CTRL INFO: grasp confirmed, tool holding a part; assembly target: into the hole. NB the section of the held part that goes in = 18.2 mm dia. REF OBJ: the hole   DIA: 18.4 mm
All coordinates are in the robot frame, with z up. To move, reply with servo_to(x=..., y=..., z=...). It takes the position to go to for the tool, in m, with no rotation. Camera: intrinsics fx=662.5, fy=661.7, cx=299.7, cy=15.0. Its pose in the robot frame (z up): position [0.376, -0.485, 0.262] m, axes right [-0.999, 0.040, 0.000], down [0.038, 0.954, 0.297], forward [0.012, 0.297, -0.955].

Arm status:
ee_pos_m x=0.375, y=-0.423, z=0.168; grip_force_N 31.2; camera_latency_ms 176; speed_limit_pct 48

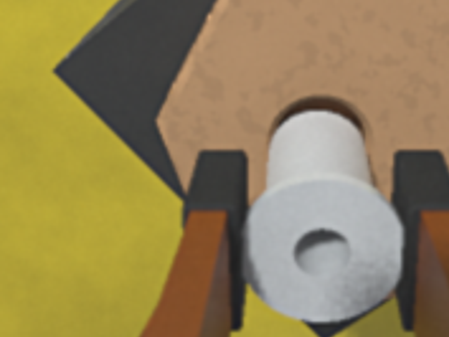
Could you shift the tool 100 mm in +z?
servo_to(x=0.375, y=-0.423, z=0.268)

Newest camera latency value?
176 ms
